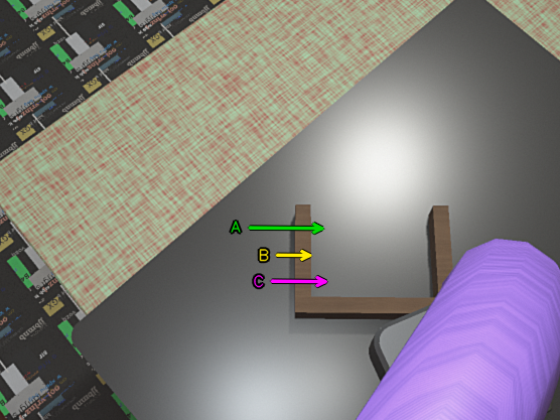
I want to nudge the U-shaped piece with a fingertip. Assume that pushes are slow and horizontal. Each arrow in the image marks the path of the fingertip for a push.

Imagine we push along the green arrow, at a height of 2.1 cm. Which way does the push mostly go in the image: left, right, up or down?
right

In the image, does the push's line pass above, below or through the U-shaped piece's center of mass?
Above it

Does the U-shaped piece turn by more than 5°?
Yes
